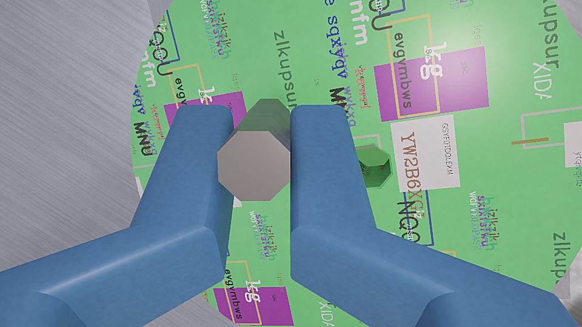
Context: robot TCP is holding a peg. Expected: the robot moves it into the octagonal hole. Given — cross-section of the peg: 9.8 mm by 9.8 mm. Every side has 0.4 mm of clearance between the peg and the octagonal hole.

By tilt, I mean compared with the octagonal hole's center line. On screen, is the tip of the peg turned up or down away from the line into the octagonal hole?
down
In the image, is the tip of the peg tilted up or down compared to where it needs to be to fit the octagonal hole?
down
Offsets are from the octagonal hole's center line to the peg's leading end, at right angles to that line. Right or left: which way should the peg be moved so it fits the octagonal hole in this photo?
right
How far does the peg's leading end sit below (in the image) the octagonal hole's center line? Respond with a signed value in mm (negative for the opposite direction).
-10.9
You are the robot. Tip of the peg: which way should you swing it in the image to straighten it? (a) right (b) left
a
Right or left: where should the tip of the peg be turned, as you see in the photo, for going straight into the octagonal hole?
right
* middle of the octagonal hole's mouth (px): [367, 167]
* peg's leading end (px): [269, 119]
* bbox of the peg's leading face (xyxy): [248, 98, 289, 139]
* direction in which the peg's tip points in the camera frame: [0.00, -0.25, 0.97]
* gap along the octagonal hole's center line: 3.0 mm
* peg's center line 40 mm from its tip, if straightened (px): [186, 170]
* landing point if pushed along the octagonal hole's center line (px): [273, 117]
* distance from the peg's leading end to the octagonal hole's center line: 25.6 mm
